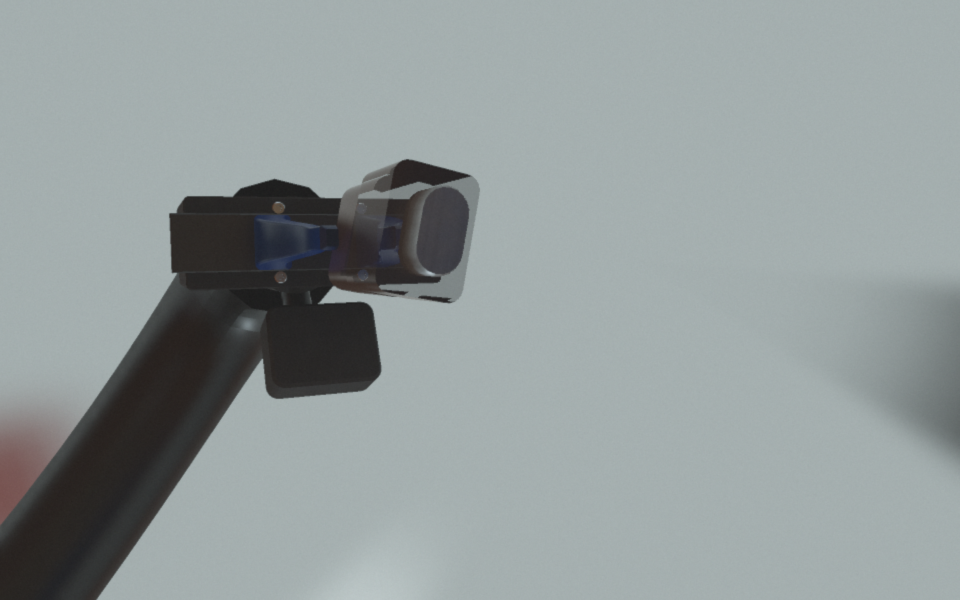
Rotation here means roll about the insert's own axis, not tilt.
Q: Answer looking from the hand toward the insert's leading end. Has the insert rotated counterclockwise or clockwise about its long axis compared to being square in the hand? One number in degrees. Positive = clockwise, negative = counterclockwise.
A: -12
